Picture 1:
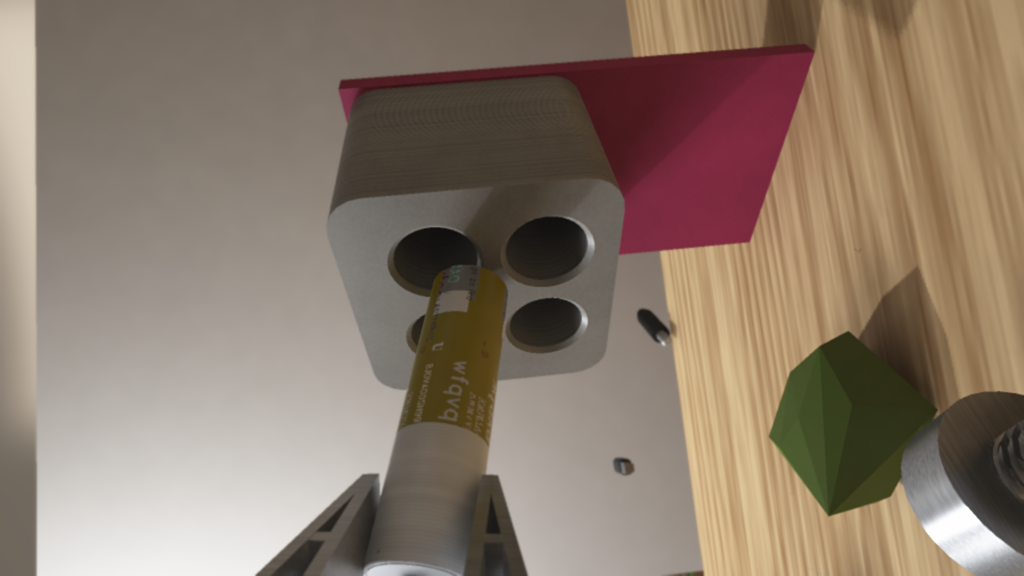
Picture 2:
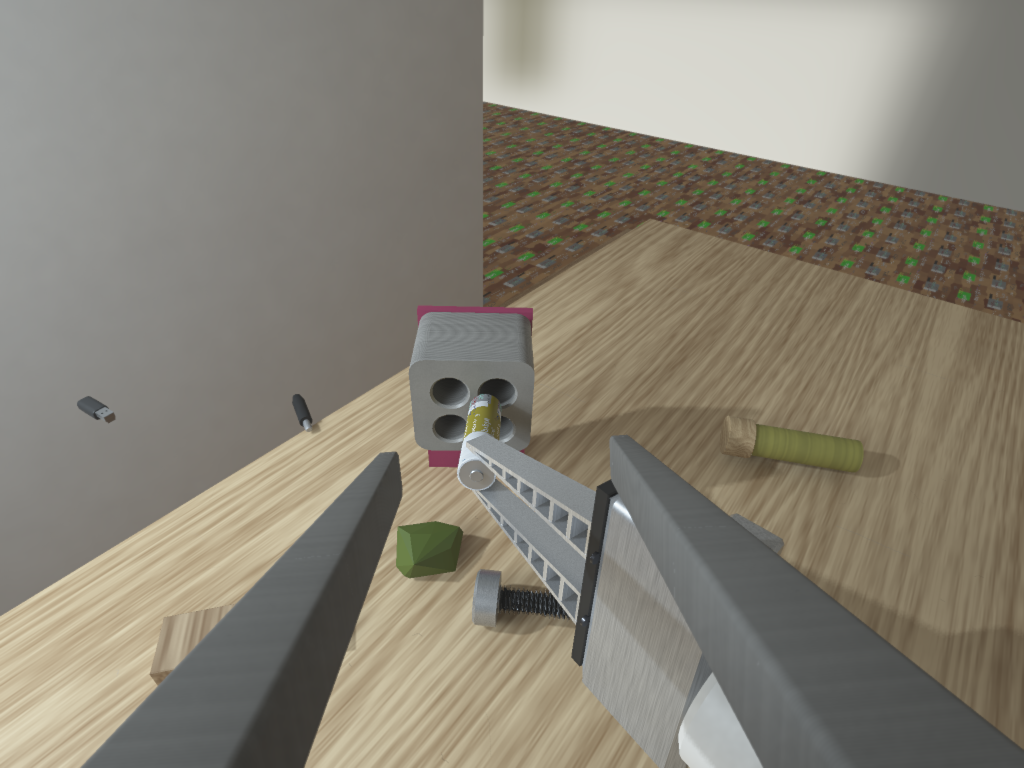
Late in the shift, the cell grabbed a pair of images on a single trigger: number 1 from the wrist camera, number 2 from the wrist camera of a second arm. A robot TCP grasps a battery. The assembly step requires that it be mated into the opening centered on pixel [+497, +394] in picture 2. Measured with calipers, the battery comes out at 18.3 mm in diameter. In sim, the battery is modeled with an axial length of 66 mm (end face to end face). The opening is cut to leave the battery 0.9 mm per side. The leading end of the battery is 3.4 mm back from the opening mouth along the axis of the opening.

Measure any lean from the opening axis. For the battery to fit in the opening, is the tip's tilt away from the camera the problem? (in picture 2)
Yes

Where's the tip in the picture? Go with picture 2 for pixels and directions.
[485, 408]

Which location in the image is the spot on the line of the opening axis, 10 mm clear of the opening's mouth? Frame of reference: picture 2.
[497, 405]

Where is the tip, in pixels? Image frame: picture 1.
[470, 290]

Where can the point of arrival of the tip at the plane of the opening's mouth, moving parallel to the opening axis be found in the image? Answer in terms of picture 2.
[485, 404]

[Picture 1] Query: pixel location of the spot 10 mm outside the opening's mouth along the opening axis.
[436, 293]

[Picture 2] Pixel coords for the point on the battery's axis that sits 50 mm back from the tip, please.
[479, 457]

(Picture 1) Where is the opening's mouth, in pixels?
[436, 263]

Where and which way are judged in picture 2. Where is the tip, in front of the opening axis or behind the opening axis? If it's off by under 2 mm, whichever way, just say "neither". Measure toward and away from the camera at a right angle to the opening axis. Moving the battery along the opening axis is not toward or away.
Behind

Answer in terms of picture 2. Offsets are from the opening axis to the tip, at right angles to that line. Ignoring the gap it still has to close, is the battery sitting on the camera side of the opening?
No

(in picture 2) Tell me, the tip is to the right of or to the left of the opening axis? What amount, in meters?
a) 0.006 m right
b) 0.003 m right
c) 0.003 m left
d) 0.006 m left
d

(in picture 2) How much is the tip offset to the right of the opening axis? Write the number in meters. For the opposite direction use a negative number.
-0.006

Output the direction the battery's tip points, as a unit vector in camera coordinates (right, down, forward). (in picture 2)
[0.02, -0.44, 0.90]

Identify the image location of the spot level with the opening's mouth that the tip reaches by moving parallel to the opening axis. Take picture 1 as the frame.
[470, 280]

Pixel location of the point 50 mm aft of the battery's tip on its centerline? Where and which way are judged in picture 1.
[433, 491]

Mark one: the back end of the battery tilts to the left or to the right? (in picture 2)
left

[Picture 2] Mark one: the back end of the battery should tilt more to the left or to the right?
right
